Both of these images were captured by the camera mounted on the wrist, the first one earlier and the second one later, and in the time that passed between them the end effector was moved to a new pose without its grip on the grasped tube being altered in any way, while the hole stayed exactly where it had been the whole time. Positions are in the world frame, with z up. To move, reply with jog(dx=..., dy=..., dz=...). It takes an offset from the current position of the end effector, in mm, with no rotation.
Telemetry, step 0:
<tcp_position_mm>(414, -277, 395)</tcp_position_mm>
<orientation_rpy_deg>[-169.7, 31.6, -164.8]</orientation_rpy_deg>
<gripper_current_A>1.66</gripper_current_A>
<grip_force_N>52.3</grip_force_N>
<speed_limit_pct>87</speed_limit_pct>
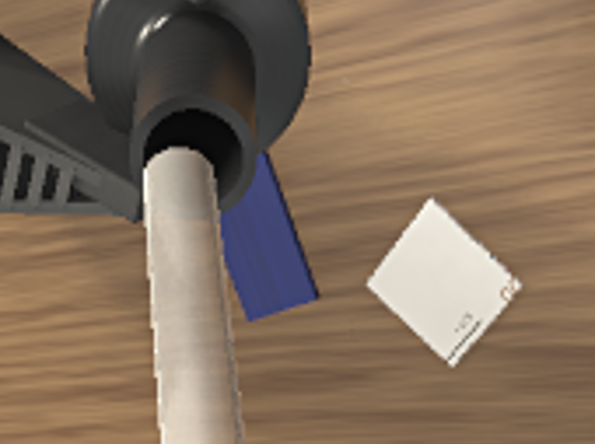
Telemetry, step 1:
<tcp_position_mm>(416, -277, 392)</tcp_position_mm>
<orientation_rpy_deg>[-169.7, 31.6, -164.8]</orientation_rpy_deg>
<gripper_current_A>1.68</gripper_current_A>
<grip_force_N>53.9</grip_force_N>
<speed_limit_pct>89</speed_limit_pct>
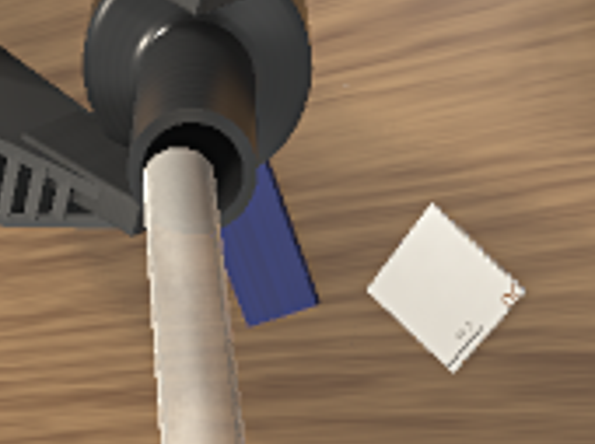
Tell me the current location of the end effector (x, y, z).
(416, -277, 392)

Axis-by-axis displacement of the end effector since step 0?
(2, 0, -3)

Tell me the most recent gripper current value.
1.68 A
